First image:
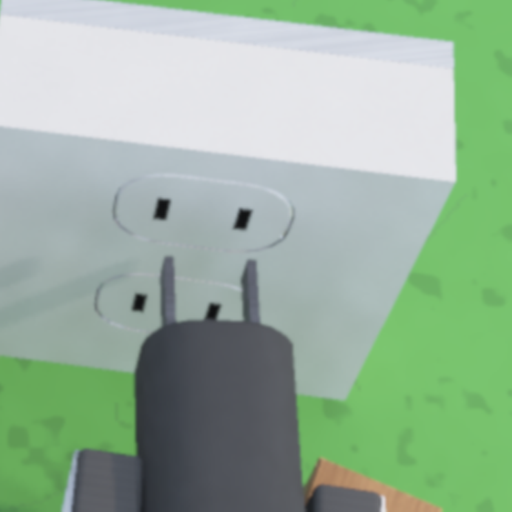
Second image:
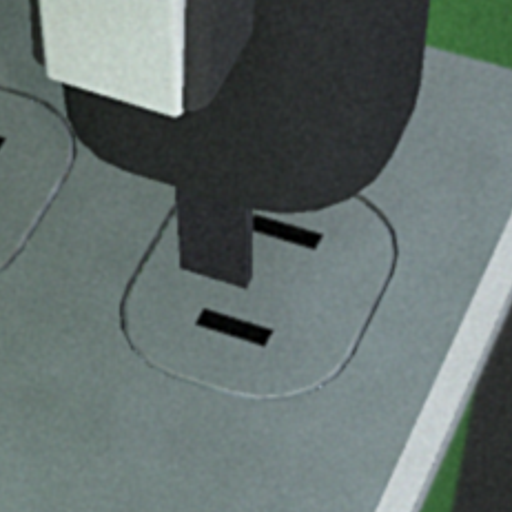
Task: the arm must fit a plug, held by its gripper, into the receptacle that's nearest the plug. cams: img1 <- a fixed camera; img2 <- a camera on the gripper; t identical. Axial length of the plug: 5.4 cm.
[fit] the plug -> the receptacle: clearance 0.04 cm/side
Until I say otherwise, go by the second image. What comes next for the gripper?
Swing the plug's tail end 2° right and 5° farther from the camera, pivoting on its tip. Shift the plug 1.7 mm right and 0.9 mm farther from the camera. Then guide it straight in.
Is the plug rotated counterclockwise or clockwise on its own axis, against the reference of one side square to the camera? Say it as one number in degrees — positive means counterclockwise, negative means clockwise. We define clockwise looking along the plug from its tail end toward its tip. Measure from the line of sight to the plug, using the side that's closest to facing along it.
-23
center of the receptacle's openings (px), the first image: x=202, y=214
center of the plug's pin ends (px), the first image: x=207, y=265
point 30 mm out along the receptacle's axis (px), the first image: x=191, y=390
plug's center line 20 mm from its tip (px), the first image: x=213, y=385
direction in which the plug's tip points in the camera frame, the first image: [0.04, -0.84, 0.54]
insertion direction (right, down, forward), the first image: [0.14, -0.83, 0.54]
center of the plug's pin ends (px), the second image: x=243, y=220
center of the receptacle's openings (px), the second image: x=259, y=278
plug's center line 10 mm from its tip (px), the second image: x=242, y=141
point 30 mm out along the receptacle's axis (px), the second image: x=273, y=10
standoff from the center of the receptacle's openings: 8.2 mm
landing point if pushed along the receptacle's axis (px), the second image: x=241, y=285
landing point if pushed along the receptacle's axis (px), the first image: x=210, y=219
